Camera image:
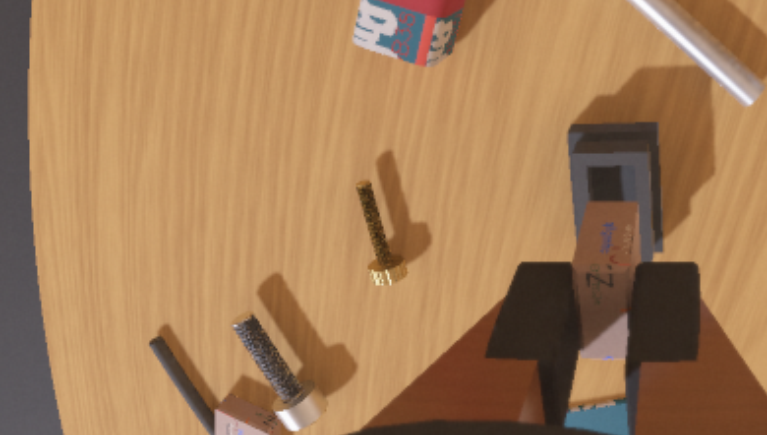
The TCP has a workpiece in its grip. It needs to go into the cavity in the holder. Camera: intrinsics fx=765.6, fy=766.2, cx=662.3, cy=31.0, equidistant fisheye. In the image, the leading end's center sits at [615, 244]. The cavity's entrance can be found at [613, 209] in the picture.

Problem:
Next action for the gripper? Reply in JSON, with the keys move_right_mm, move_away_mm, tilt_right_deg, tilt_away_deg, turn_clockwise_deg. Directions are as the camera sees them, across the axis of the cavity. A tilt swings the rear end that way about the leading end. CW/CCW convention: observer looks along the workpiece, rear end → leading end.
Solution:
{"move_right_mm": -1.7, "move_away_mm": 4.1, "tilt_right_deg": 0, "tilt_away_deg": -5, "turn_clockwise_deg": -1}
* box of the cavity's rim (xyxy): [586, 165, 639, 250]
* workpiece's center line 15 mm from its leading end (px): [608, 290]
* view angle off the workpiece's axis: 32°
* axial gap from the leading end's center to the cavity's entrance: 24.3 mm
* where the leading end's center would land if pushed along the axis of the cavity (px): [624, 193]
